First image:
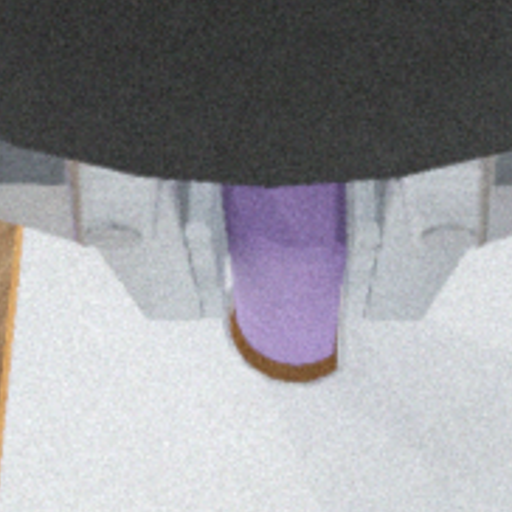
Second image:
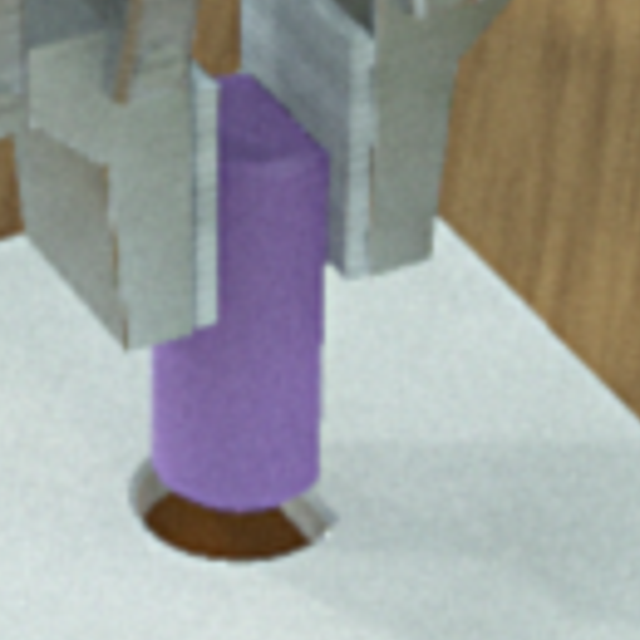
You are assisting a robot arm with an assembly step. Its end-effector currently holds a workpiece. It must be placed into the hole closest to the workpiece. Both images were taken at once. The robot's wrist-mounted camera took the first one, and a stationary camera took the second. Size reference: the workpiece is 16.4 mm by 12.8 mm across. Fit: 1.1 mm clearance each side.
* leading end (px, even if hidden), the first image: (296, 307)
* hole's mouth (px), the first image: (296, 315)
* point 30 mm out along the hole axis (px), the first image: (297, 230)
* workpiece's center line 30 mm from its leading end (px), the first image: (300, 217)
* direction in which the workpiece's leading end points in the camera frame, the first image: [-0.03, 0.36, 0.93]
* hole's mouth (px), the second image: (237, 494)
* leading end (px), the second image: (239, 463)
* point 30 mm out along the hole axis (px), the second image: (241, 229)
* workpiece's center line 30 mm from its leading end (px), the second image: (244, 195)
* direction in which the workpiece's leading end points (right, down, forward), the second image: [0.02, 0.80, 0.60]
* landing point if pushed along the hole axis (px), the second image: (238, 494)
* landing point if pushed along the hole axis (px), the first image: (296, 316)
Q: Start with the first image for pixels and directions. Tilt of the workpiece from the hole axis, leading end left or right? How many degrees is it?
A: left, 0.4 degrees
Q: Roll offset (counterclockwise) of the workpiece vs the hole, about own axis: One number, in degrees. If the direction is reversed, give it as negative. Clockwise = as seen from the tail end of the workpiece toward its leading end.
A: 0.0
